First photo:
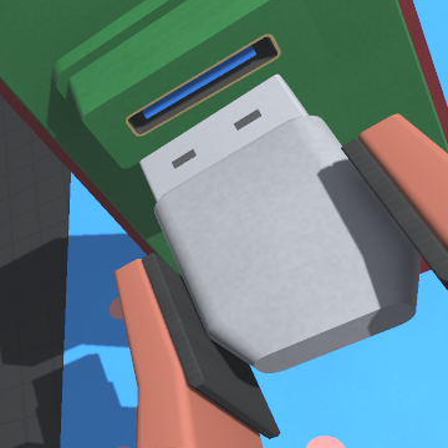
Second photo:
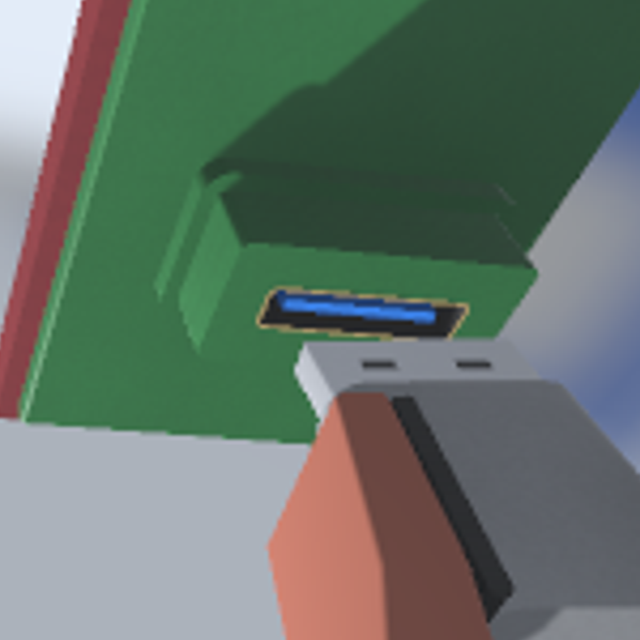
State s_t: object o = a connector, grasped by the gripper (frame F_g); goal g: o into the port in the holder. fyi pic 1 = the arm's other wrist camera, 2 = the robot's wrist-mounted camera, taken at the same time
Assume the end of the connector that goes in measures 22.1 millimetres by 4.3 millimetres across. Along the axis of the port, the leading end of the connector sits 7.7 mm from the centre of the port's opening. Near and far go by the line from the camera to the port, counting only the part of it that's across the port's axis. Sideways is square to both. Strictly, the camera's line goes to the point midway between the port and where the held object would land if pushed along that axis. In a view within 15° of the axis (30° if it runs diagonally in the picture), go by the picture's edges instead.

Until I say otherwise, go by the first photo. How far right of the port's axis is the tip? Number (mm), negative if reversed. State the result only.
-1.4

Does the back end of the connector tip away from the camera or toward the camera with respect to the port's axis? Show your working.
Tip at [209, 126]
30 mm back along its center line: [298, 284]
If it were straight, that would be at [295, 276]
The difference has a component of 9.1 px away from the camera
At about 4.43 px/mm, that's 9.1 / 4.43 = 2.1 mm
Its back end leans asin(2.1 / 30) = 4° that way, so its tip points toward the camera
So: Away

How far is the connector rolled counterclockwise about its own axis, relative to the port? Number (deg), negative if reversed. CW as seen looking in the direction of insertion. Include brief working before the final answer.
Across its tip, its midline runs from [144, 167] to [283, 79]
Matched to the port, that would run from [141, 163] to [286, 84]
So it's rolled about 6° counterclockwise
So: 6

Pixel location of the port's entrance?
[199, 88]

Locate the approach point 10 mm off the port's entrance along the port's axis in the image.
[222, 127]

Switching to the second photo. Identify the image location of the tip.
[400, 355]

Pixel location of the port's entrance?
[362, 315]

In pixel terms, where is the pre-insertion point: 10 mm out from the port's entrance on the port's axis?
[392, 372]

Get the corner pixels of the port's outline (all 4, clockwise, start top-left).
[274, 289], [468, 306], [446, 340], [257, 324]

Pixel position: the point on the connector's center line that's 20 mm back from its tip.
[484, 479]

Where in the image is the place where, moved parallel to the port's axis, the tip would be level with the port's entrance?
[376, 312]

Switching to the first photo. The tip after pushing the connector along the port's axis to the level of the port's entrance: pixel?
[192, 96]

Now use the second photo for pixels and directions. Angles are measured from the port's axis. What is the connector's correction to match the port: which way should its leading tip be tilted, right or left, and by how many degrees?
Right, 3 degrees

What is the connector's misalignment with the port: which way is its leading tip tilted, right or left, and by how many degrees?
Left, 3 degrees
